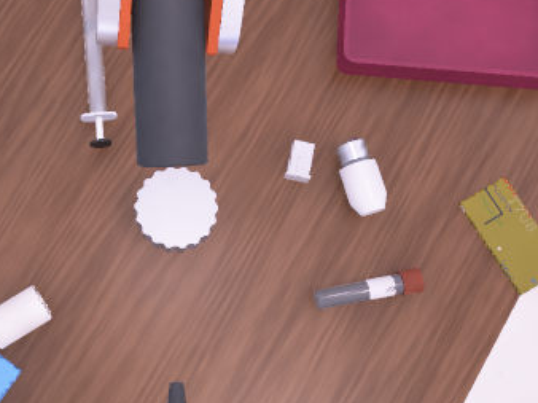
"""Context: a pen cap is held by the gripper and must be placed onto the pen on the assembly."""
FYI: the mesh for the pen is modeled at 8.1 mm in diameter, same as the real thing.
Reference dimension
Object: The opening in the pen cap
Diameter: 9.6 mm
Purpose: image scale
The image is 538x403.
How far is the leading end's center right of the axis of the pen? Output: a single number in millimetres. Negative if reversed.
-0.7
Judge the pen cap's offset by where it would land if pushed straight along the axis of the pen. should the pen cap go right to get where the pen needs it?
yes
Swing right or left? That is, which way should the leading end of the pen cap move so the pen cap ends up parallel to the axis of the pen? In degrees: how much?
2° left
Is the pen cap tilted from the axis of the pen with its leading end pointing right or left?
right
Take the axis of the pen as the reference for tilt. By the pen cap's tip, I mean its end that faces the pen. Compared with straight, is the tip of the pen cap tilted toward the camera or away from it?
The tip is tilted 9° away from the camera.
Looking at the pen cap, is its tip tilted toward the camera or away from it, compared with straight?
away
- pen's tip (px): [176, 383]
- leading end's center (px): [172, 164]
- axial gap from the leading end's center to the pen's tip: 37.9 mm
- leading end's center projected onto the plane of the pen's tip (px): [172, 379]
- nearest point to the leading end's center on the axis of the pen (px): [176, 162]
